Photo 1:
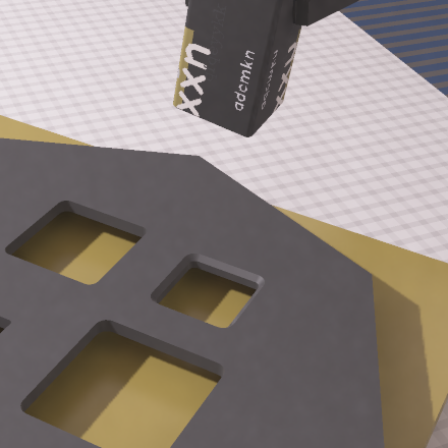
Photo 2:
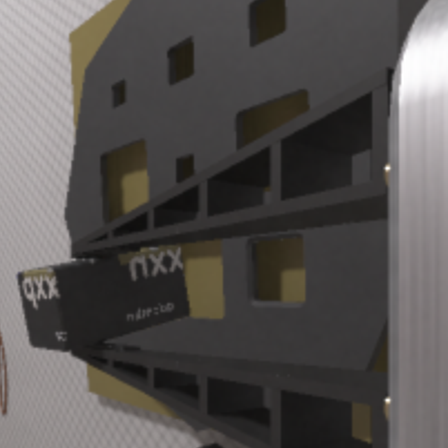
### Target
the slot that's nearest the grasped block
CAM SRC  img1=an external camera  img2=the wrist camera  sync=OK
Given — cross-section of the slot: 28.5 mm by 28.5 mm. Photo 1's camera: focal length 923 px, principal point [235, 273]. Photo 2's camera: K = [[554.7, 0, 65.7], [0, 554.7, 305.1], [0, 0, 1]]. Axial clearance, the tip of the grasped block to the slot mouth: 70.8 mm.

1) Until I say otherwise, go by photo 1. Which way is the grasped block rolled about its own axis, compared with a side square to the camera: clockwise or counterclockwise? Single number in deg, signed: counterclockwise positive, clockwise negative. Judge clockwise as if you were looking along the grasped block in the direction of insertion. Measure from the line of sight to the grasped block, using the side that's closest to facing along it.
-19

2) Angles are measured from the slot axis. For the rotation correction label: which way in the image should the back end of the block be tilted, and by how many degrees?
Left, 7°

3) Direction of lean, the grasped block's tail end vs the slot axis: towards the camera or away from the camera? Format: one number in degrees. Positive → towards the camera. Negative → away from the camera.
+3

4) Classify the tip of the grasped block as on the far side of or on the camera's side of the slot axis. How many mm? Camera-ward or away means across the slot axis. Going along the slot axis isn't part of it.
Far side, 5.9 mm

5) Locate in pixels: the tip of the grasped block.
[228, 104]

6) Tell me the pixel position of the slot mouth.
[208, 288]

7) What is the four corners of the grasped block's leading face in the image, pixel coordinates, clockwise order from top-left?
[174, 107], [210, 73], [281, 102], [248, 138]

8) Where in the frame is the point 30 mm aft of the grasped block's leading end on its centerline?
[246, 17]

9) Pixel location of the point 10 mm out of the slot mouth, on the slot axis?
[209, 267]

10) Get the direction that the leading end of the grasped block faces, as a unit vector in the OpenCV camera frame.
[-0.18, 0.73, 0.67]

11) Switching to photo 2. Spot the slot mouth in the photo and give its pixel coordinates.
[274, 271]

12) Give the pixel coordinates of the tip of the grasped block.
[162, 280]

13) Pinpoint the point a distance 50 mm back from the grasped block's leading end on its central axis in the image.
[48, 308]

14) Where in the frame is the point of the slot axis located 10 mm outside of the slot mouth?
[259, 272]

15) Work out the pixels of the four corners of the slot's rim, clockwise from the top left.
[248, 241], [300, 237], [302, 303], [250, 301]

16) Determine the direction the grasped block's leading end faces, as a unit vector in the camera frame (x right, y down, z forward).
[0.85, -0.21, 0.48]

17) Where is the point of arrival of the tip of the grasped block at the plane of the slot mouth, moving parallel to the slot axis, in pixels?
[286, 271]

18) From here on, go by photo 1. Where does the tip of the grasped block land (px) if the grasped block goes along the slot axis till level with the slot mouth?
[217, 278]

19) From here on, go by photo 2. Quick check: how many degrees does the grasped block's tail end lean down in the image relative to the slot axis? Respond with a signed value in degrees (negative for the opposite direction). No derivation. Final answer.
+8
